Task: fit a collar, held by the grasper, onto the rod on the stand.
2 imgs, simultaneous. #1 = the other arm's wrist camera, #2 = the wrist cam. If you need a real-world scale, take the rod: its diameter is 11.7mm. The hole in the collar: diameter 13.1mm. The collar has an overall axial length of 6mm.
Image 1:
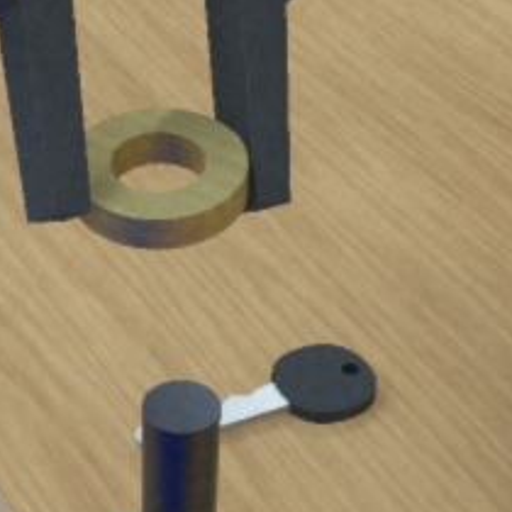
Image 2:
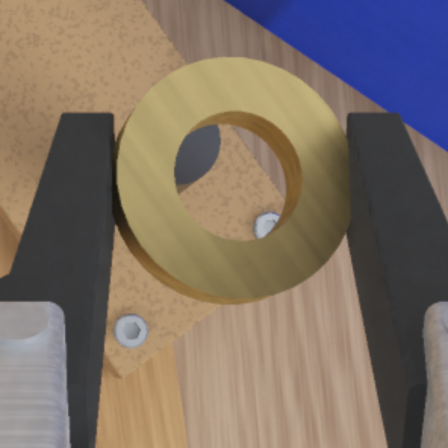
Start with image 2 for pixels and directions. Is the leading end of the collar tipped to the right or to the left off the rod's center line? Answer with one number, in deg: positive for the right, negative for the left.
-3
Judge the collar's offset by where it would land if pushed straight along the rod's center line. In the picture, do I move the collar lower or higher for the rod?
Move it higher in the picture.
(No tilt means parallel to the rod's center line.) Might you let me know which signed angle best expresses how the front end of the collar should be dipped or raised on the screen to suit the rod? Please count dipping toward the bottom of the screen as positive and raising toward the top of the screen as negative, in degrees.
-4°
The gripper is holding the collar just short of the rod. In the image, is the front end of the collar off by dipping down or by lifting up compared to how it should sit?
down
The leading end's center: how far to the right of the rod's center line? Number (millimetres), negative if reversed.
0.2
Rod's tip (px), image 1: (181, 405)
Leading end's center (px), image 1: (159, 193)
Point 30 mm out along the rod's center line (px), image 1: (185, 238)
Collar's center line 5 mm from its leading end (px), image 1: (158, 164)
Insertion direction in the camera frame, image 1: [-0.04, 0.75, 0.66]
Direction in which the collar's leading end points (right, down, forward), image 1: [0.00, 0.70, 0.72]
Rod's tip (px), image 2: (175, 139)
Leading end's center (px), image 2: (224, 185)
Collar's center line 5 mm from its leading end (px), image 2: (237, 176)
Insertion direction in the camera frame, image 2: [-0.17, 0.19, 0.97]
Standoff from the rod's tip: 31.0 mm
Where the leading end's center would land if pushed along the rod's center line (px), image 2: (177, 217)
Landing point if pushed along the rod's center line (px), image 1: (157, 364)
